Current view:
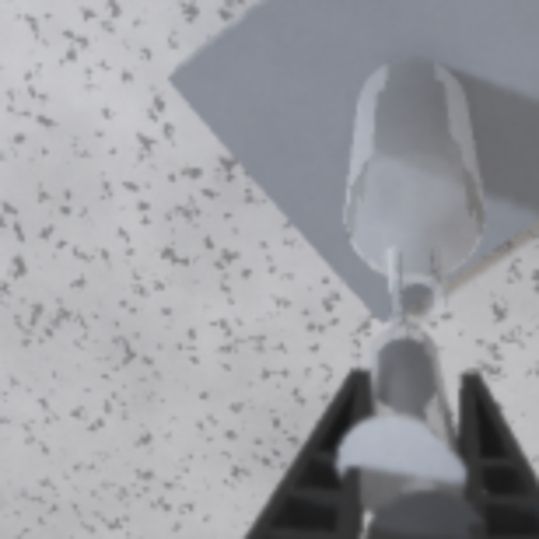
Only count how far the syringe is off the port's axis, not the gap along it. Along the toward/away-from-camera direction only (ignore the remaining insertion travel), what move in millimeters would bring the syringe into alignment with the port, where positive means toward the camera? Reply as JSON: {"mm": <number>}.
{"mm": 4}
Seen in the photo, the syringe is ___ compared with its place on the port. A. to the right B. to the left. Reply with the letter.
B
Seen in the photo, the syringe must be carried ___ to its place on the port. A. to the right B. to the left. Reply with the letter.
A
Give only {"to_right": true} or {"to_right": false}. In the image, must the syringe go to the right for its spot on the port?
{"to_right": true}
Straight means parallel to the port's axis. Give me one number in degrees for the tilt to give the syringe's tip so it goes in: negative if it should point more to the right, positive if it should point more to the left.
-2.4°
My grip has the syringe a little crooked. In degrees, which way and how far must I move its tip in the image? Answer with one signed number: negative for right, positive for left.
-2.4°
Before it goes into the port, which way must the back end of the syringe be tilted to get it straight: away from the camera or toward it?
The back end must be tilted 11.1° away from the camera.
